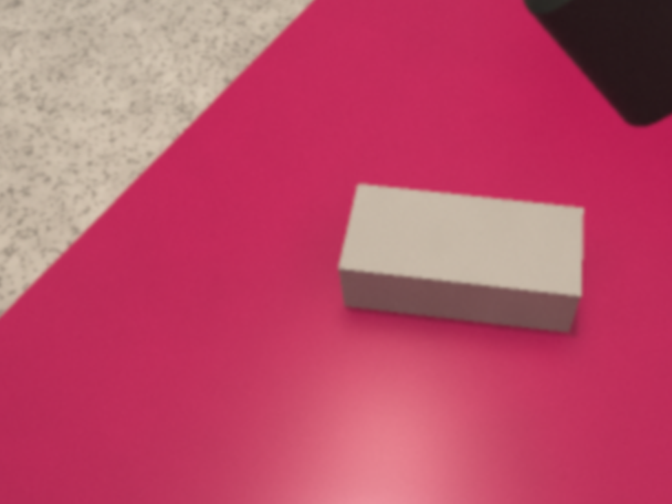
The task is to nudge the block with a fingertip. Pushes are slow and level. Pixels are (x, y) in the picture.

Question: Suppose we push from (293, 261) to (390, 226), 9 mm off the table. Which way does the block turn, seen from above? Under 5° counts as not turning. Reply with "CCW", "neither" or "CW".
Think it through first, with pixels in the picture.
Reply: In the picture, it goes mostly right.
The center of mass is at (462, 257). Projected to the push's height, it's at (461, 264).
The push's line passes above the center of mass.
Pushing right, above the center of mass, turns it clockwise.
Answer: CW
